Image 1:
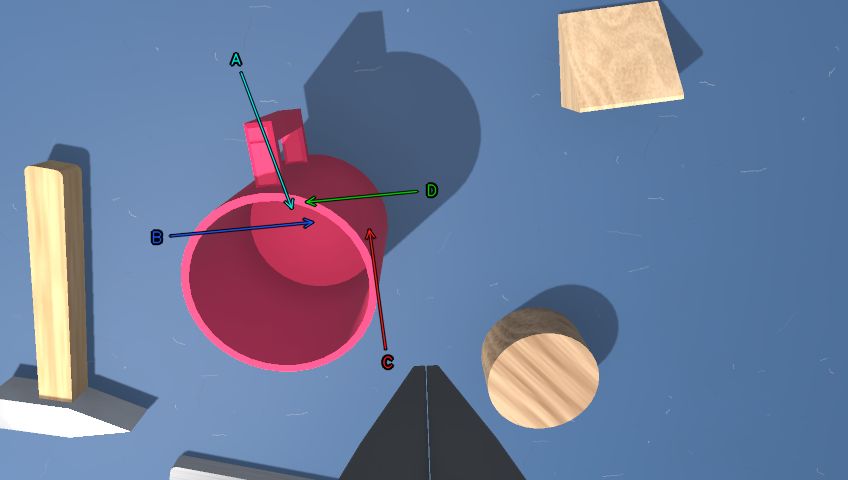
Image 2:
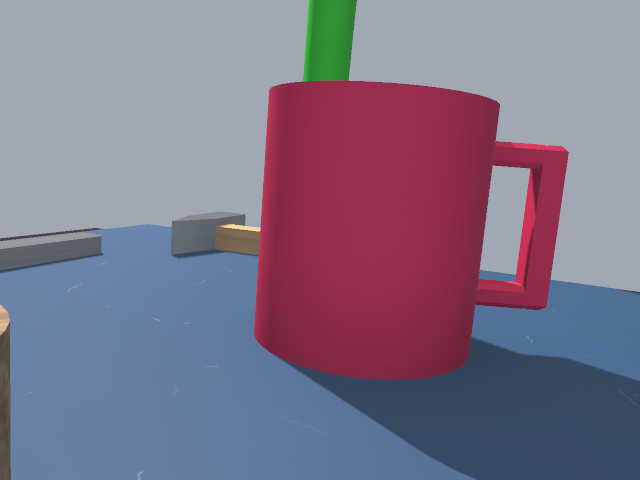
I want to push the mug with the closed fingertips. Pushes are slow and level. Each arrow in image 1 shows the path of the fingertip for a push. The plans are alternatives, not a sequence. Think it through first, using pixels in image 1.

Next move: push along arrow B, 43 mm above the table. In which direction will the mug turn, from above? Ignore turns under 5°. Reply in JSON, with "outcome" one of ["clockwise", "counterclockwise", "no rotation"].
Center of mass: (302, 235)
Path: (170, 235) to (312, 222)
Looking along the push, its line passes 8 mm left of the center of mass.
Pushing on the left turns it clockwise.
Answer: {"outcome": "clockwise"}

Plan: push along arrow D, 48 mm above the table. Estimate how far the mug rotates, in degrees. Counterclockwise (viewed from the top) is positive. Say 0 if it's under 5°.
Center of mass: (302, 235)
Path: (417, 191) to (306, 202)
Looking along the push, its line passes 20 mm right of the center of mass.
Pushing on the right turns it counterclockwise.
Answer: 30
